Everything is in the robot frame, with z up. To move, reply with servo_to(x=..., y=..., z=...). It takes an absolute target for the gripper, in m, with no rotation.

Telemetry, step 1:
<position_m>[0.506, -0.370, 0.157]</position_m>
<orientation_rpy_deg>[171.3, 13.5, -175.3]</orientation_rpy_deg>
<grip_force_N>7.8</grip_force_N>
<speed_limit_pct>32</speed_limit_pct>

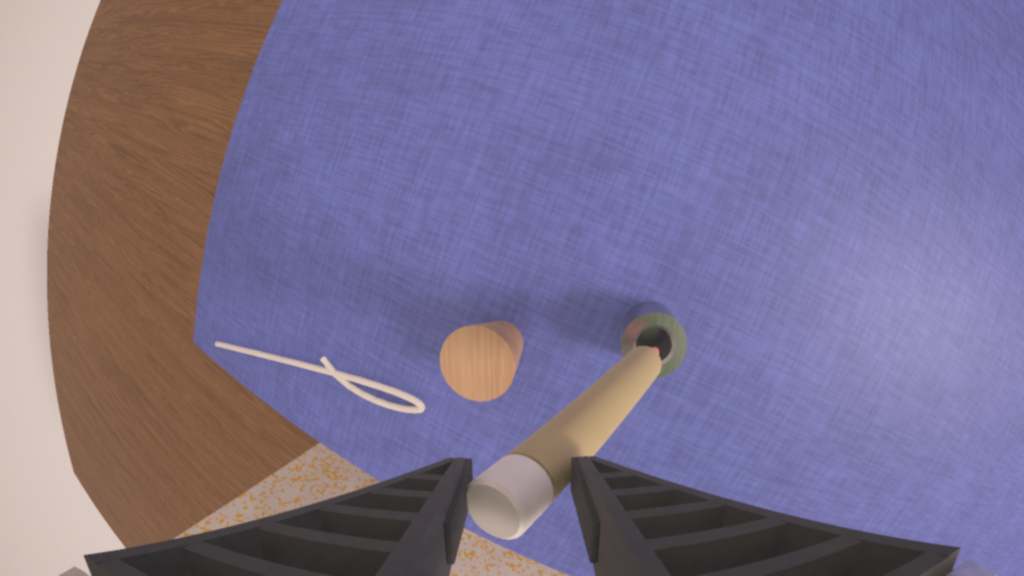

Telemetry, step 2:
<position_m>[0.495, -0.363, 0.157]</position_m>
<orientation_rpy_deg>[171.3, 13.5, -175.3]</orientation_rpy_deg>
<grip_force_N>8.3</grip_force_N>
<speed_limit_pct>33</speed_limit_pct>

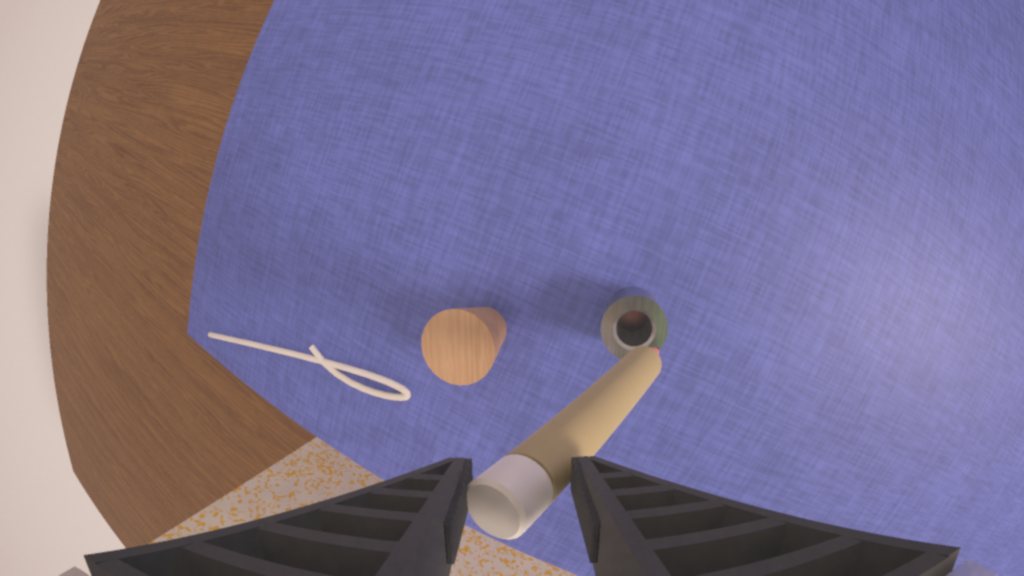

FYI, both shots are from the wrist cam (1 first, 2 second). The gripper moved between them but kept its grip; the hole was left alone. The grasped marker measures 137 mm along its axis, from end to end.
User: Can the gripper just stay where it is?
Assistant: servo_to(x=0.495, y=-0.363, z=0.157)
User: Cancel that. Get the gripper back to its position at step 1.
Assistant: servo_to(x=0.506, y=-0.370, z=0.157)
